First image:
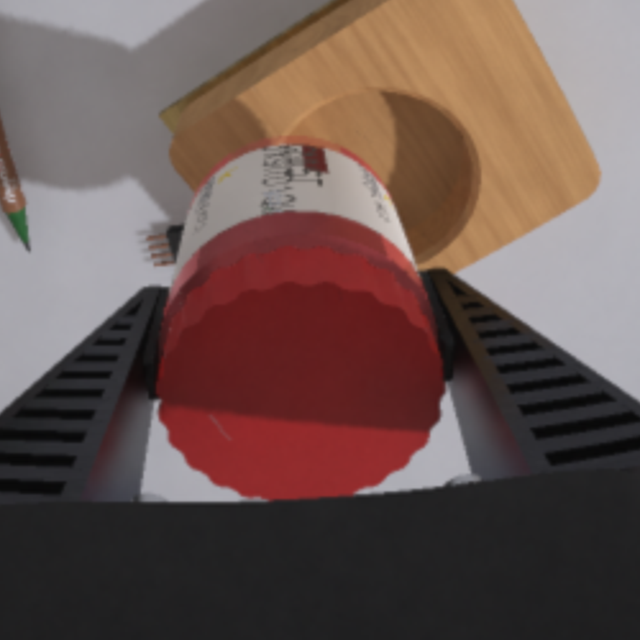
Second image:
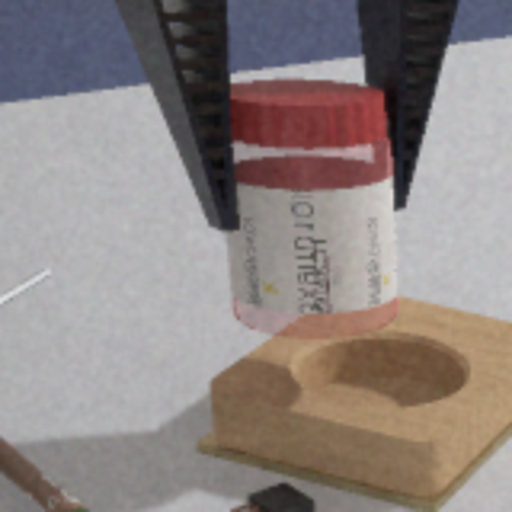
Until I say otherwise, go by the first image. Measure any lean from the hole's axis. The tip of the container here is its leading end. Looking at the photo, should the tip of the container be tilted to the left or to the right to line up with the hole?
To the right.
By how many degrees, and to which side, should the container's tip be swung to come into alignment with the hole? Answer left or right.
3 degrees, right
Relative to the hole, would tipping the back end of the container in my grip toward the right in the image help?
No
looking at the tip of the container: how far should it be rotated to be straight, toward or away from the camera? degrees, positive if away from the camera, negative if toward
-7°
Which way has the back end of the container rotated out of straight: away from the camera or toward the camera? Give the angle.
Toward the camera, 7°
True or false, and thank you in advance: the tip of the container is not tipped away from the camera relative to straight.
False
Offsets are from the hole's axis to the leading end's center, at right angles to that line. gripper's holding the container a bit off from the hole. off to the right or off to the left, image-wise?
to the left
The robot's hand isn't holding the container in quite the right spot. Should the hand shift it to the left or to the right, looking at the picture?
It should shift it to the right.
